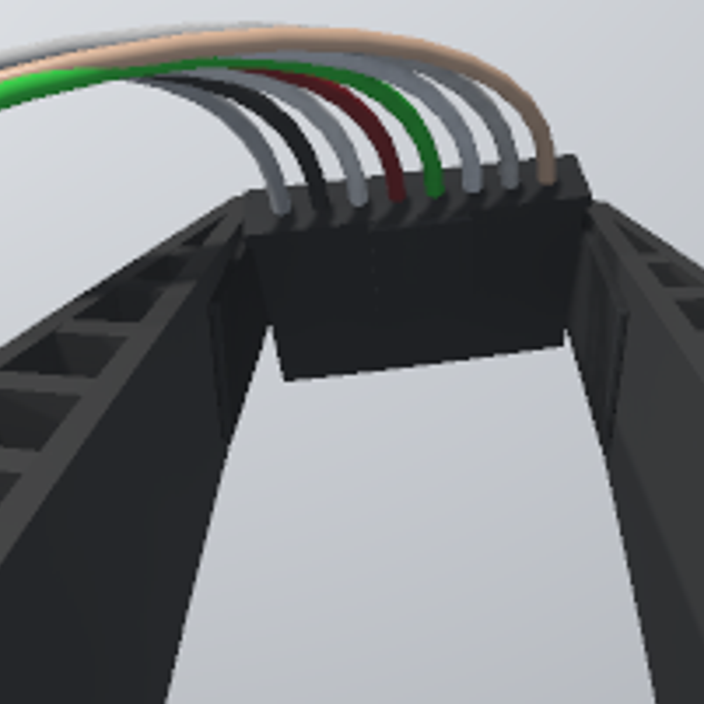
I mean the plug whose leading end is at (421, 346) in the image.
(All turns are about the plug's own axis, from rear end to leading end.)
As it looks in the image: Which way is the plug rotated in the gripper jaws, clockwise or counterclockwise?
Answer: Counterclockwise

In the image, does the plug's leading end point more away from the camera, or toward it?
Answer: Away

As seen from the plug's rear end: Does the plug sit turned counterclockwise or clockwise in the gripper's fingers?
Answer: Counterclockwise
